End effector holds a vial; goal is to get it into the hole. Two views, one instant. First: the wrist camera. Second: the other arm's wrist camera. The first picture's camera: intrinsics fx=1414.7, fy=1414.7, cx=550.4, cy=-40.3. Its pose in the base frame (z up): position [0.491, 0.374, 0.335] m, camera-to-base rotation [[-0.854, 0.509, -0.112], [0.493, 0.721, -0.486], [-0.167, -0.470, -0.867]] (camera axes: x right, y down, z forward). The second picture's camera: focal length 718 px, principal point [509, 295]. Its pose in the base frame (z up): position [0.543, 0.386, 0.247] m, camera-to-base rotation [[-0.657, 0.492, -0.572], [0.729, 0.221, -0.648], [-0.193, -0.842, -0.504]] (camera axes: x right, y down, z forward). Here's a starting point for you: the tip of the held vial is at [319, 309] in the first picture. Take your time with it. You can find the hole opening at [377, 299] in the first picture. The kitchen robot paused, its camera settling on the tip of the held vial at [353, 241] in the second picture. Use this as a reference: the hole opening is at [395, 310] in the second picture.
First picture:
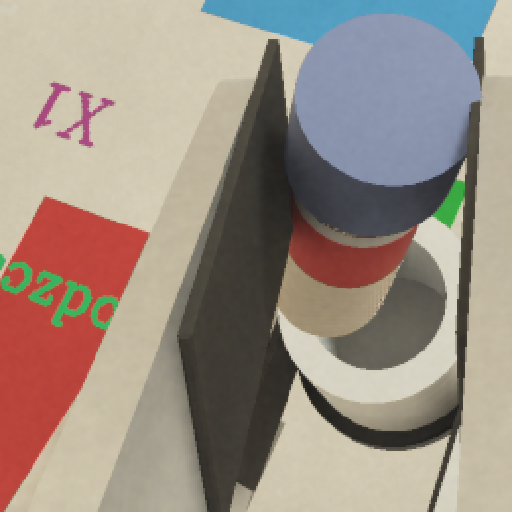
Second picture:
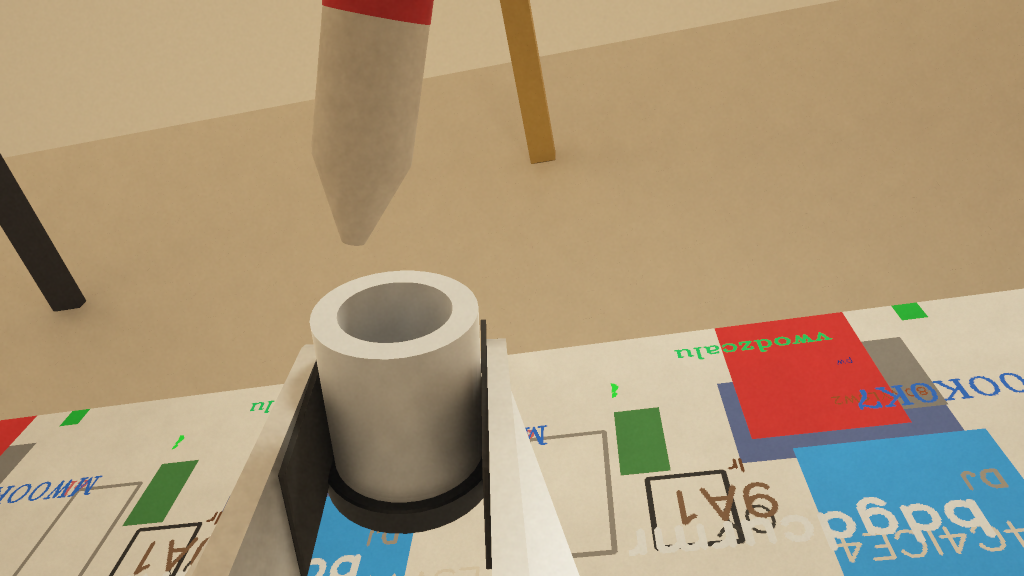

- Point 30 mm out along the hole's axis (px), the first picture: [336, 214]
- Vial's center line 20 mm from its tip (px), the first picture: [345, 231]
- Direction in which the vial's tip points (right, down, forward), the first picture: [-0.23, 0.50, 0.84]
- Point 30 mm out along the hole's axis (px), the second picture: [364, 31]
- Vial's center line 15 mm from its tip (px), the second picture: [369, 89]
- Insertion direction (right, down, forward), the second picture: [0.01, 0.86, 0.51]
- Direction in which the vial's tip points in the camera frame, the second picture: [-0.18, 0.91, 0.36]
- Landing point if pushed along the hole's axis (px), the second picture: [365, 330]
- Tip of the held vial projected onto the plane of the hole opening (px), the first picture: [335, 333]
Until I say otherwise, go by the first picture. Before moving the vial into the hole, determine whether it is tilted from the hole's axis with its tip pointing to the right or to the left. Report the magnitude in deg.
13.1° left
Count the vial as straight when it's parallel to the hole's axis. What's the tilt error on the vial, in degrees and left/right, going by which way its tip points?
13.1° left
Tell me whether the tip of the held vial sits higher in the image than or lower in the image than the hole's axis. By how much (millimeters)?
3.1 mm lower
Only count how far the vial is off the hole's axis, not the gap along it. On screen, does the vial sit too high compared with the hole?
No
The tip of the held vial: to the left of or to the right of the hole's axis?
Left
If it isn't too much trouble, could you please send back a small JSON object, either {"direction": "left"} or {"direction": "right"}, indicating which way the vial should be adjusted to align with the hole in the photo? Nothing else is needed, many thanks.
{"direction": "right"}
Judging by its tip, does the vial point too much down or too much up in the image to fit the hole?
down
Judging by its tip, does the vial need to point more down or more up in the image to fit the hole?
up
